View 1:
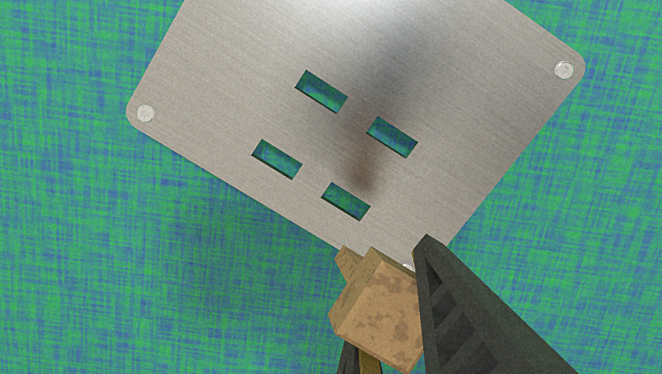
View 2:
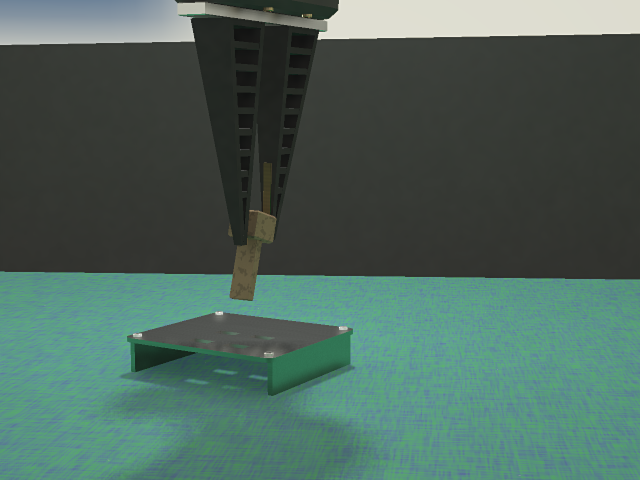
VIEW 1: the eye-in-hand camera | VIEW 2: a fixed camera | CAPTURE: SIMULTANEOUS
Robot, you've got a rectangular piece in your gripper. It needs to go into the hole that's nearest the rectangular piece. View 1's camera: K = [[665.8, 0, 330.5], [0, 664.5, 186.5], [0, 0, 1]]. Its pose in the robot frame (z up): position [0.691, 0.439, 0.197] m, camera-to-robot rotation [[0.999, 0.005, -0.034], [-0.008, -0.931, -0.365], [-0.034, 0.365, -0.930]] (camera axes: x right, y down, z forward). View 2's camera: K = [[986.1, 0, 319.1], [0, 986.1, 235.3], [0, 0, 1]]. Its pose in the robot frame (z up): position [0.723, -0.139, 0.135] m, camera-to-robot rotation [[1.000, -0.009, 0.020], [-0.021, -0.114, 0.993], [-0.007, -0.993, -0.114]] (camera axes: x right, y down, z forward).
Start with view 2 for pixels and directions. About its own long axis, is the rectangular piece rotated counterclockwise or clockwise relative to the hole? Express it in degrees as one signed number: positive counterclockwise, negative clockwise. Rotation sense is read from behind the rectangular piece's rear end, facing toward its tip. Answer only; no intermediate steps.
0.0
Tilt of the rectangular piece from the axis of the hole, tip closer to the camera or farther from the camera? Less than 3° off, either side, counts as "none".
closer
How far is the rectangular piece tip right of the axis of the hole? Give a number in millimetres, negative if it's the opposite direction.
3.1
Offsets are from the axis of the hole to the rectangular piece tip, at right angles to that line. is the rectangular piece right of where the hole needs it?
yes
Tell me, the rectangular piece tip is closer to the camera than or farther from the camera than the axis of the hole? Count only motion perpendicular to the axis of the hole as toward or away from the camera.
closer
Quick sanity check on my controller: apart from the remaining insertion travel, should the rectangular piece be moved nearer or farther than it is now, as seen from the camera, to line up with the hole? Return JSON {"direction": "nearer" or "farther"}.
{"direction": "farther"}
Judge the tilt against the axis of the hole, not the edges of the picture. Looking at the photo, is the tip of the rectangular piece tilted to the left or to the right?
To the left.
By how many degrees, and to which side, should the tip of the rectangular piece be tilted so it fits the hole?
9.8° to the right
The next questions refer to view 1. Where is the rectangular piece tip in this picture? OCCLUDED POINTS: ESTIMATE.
[358, 263]
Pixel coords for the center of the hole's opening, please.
[345, 201]
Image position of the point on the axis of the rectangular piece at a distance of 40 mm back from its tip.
[390, 311]
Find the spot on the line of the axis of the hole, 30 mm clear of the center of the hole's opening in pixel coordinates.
[344, 248]
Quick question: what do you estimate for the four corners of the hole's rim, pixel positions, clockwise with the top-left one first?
[331, 181], [371, 206], [359, 221], [320, 197]
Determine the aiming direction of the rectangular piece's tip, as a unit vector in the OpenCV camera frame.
[-0.12, -0.13, 0.98]
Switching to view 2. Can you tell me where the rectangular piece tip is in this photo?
[240, 299]
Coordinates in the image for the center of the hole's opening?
[235, 345]
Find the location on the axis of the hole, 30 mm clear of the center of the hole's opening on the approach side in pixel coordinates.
[234, 288]
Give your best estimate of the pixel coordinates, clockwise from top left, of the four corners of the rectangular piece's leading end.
[230, 298], [247, 300], [251, 301], [234, 299]
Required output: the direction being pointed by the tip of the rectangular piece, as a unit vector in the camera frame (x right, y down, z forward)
[-0.14, 0.98, -0.13]
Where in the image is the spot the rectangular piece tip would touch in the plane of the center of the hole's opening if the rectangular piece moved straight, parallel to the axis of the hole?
[241, 348]
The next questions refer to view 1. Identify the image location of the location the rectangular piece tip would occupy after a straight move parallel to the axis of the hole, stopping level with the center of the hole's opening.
[357, 222]
